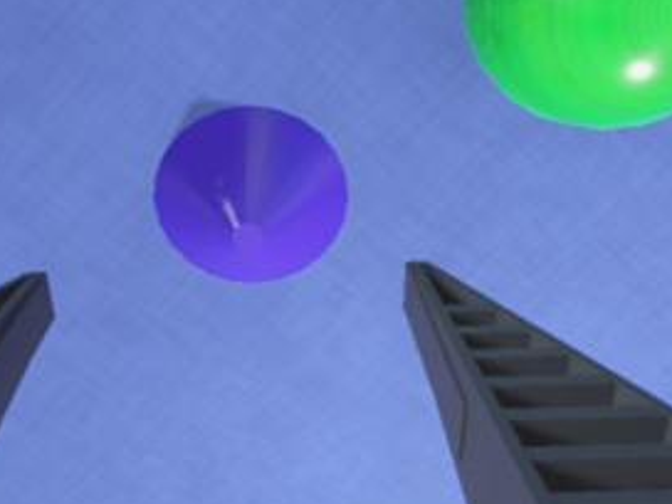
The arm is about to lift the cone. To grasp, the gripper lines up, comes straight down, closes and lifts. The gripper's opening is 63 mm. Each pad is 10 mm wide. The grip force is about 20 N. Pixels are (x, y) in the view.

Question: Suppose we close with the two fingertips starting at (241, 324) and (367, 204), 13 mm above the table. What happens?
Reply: The fingers miss it, and close on air.
